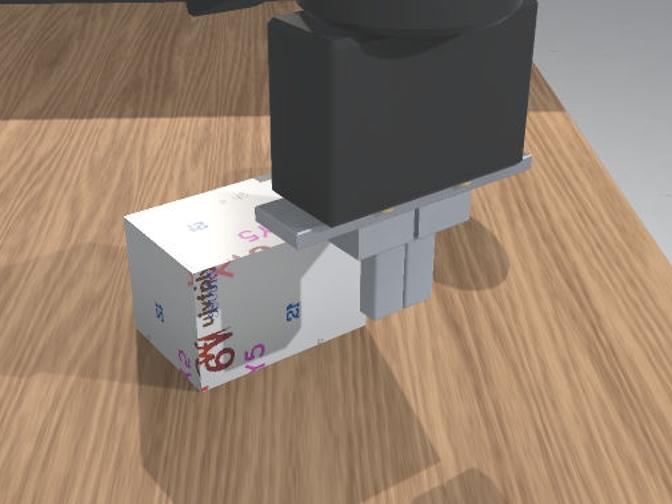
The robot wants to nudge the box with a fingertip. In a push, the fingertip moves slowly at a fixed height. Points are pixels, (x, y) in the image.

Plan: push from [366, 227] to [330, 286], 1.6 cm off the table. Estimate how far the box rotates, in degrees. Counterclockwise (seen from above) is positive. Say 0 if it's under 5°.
-12
